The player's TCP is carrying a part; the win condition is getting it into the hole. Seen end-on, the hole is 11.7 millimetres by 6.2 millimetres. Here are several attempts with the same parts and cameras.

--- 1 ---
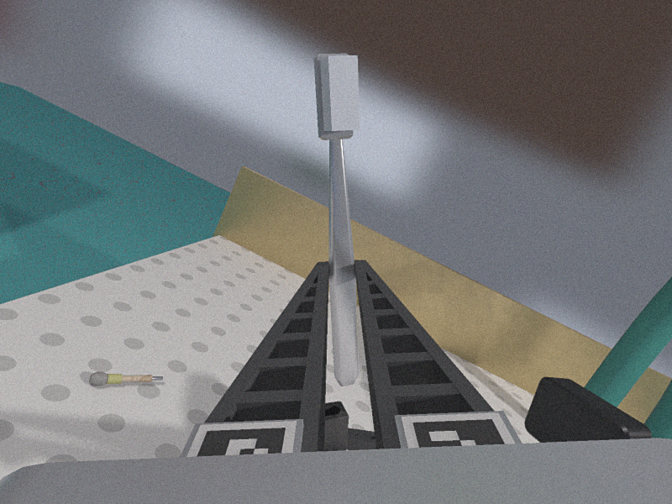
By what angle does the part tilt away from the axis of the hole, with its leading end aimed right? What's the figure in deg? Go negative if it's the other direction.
6
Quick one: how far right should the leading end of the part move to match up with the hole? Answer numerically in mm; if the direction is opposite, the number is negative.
-7.7
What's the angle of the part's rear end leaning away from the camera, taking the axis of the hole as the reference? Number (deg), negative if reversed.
-2
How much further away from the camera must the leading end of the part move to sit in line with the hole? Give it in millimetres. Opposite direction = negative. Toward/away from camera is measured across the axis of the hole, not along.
1.5
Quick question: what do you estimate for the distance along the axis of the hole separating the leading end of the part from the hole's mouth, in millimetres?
14.7

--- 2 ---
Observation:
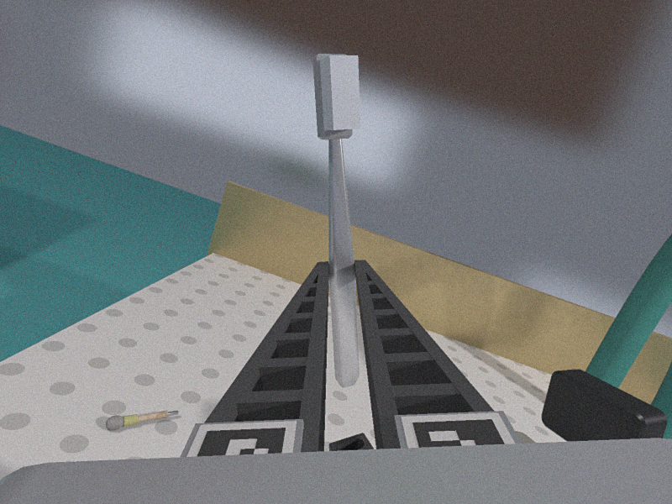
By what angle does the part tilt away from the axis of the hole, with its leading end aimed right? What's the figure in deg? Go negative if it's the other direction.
0
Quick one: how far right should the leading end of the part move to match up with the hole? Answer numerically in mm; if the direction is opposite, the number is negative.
0.0
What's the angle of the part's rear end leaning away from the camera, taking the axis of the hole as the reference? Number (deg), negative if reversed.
0
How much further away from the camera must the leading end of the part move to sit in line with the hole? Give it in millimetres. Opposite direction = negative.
0.0
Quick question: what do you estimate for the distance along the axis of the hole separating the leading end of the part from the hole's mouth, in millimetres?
29.7

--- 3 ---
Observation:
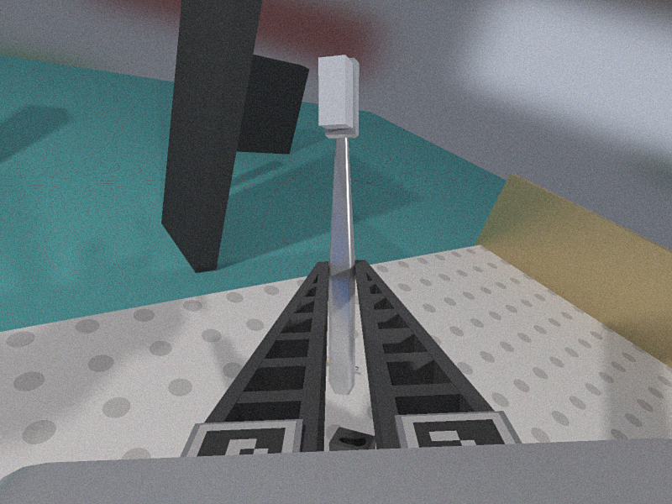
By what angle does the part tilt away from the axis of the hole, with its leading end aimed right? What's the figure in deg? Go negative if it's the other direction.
-2
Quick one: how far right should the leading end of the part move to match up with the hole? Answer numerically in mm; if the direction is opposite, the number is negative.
3.5
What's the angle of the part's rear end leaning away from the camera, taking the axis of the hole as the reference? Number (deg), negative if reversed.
7
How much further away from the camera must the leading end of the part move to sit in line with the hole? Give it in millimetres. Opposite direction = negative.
2.8
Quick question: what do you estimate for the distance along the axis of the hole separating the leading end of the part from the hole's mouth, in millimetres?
23.7

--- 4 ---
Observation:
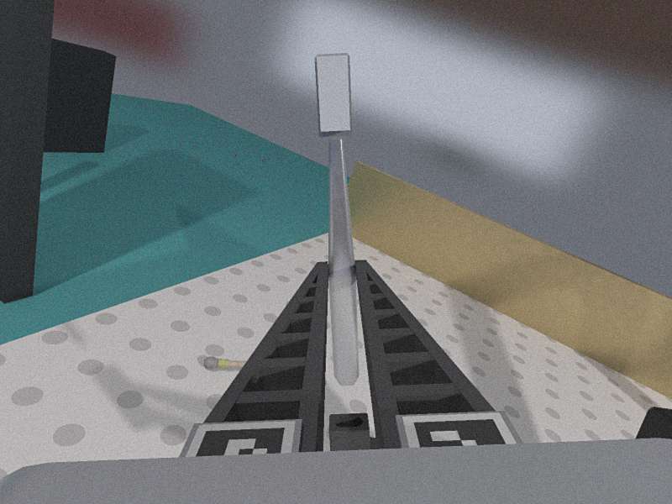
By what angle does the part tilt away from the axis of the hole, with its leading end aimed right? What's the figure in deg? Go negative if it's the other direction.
0
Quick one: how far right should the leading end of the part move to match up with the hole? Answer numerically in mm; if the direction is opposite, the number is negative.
0.0
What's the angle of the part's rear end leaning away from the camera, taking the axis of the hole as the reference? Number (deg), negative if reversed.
0
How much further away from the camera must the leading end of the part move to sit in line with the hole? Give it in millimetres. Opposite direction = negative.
0.0
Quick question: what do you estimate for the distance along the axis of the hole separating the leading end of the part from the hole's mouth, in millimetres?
18.6

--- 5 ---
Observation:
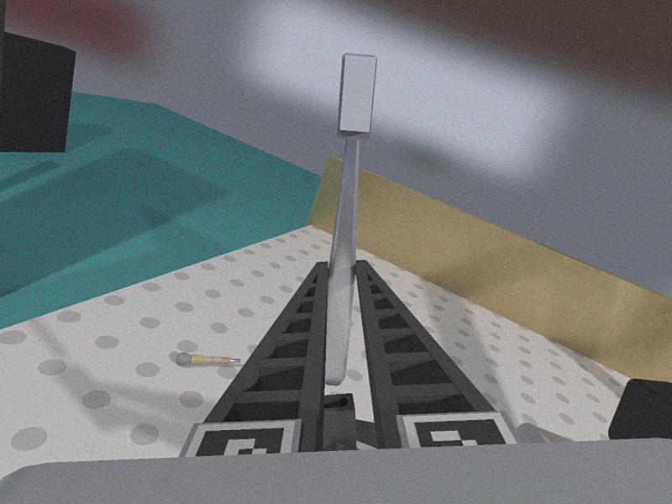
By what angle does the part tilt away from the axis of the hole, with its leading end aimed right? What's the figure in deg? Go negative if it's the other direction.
-7
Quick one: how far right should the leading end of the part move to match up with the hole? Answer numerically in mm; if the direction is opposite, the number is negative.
-0.3
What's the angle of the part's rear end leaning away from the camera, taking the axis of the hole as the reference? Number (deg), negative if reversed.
0
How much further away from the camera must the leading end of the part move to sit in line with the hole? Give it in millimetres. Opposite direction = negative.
-4.6
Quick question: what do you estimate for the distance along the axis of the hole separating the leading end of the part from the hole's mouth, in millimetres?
5.6

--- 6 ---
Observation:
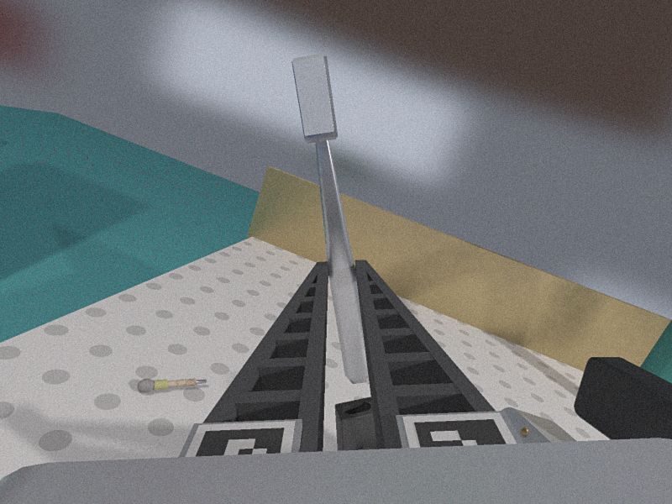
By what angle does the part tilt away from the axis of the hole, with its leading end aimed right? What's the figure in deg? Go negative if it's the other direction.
5
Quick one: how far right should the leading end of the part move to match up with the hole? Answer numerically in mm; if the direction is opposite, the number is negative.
-1.1
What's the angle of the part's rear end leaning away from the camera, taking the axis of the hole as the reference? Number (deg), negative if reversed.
-2
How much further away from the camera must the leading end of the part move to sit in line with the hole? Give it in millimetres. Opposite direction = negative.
-1.7
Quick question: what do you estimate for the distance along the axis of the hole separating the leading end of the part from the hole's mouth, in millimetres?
11.4

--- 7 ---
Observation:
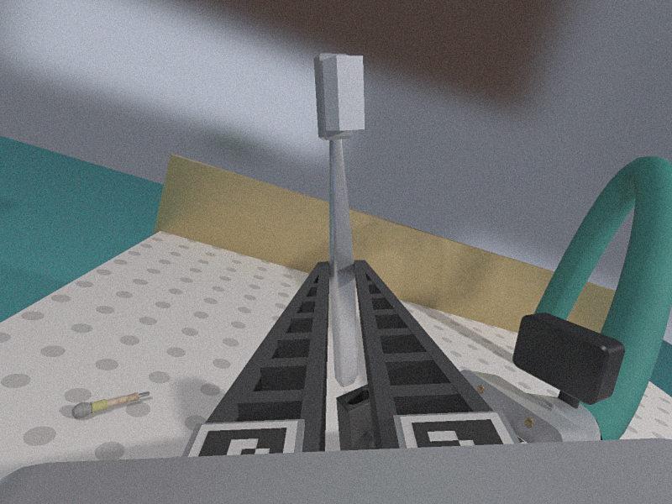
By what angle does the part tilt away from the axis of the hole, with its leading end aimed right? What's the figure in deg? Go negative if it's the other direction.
-1
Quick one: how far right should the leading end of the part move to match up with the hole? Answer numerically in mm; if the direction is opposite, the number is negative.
4.3
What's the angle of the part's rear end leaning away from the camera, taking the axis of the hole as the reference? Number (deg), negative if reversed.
3
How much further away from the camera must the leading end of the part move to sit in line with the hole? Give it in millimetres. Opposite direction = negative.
6.6
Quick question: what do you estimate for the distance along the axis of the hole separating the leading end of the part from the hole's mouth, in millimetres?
12.5

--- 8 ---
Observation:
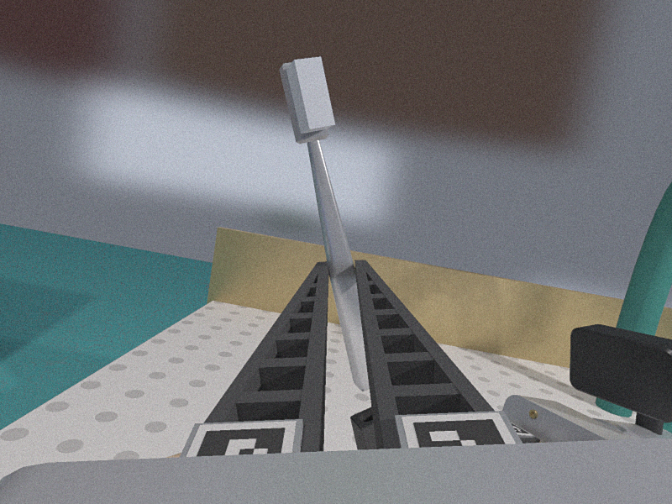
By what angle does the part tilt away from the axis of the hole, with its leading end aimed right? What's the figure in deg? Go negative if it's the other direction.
0
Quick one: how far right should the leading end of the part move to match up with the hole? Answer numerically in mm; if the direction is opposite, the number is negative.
0.1
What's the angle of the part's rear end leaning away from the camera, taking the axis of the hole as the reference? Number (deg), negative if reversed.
0
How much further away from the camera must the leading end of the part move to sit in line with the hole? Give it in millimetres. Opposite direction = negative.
0.1
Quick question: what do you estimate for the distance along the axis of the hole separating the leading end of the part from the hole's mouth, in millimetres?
11.7
